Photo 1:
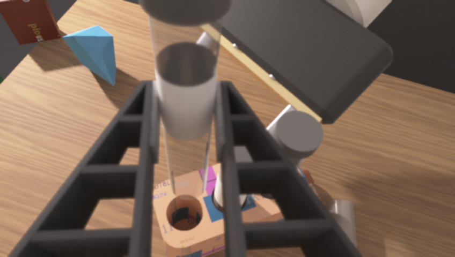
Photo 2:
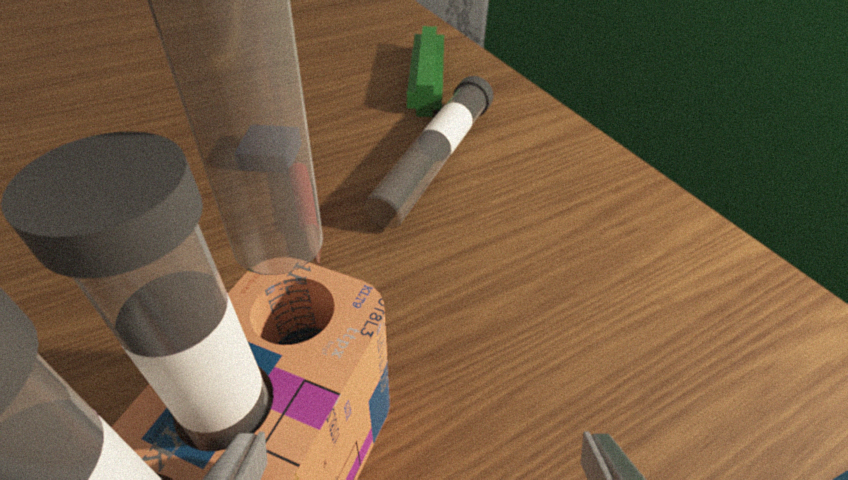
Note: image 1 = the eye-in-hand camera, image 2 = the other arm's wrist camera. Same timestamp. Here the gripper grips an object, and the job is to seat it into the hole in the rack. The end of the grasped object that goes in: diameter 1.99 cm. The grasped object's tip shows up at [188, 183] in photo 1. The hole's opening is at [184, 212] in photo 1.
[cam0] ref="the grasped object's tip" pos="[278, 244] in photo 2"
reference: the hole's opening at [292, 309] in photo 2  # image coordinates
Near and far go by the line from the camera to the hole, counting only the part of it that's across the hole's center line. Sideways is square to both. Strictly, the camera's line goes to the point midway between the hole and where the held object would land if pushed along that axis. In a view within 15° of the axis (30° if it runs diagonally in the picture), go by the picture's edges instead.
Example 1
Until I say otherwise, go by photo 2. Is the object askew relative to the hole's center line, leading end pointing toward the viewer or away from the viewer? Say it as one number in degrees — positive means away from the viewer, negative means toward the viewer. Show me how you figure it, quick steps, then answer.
If it were straight, the object would be seen about 46° from end-on
It's seen about 44° from end-on
Its back end leans 46 - 44 = 2° toward the viewer, so its leading end points away from the viewer
Final answer: 2
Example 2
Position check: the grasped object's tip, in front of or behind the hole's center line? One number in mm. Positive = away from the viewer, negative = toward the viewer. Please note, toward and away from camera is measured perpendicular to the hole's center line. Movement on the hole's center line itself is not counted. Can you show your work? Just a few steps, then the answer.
Photo 2: leading end at [278, 244], hole at [292, 309]
Photo 1: leading end at [188, 183], hole at [184, 212]
Let g be the gap along the axis, d the offset away from photo 2's camera, and s the offset to the right in photo 2
s ≈ 0.8 mm
In photo 2 it looks 15.2 mm out along the axis: 0.62 g + 0.78 d = 15.2
In photo 1 it looks 15.2 mm out along the axis: 0.29 g - 0.82 d + 0.49 s = 15.2
Solving: g = 32.7 mm, d = -6.5 mm
Final answer: -6.5
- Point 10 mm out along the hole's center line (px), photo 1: [184, 207]
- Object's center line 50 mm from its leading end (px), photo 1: [187, 135]
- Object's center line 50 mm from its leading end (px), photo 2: [226, 24]
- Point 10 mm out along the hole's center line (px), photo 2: [286, 287]
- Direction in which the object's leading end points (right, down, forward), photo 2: [-0.05, 0.68, 0.73]
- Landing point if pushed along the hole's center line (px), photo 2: [300, 326]
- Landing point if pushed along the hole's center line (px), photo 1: [188, 202]
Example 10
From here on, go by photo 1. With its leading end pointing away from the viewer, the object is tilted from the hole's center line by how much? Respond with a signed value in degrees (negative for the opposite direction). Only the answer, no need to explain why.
-2
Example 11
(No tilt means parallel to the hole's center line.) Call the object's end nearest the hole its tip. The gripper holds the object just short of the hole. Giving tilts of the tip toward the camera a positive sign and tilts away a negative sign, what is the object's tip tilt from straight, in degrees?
+2°
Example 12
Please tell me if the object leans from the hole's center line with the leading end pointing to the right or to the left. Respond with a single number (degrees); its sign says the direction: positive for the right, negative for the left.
0
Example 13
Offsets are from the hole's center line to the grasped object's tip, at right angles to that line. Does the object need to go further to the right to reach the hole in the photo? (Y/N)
N
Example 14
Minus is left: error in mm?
2.5 mm
